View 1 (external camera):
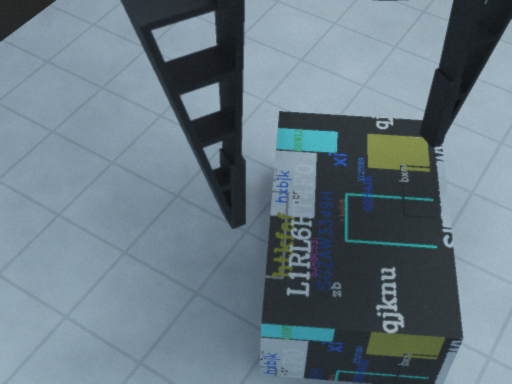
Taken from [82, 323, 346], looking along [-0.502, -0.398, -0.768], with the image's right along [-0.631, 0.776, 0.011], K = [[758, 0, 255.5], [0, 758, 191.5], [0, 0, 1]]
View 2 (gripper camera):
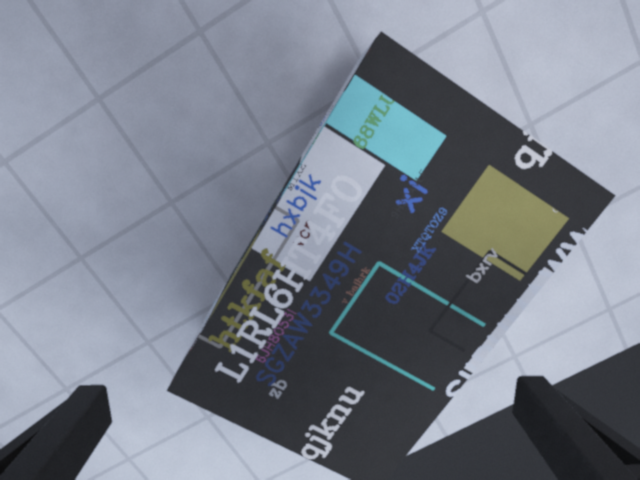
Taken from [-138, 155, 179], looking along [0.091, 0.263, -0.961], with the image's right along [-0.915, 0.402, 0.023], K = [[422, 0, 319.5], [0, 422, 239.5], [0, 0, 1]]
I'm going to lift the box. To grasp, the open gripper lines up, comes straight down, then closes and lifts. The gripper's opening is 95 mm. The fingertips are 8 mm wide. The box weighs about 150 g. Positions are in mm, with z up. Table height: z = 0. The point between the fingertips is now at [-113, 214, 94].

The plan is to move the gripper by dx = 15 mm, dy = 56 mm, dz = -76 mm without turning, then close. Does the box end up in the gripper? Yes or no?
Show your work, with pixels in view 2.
Open fingertips: [225, 401] and [437, 396]
Their height above the table: 18 mm
Way in: clear.
The fingers overlap it by 33 mm from their tips.
They only catch its edge, so the first finger pushes it aside.
Answer: No
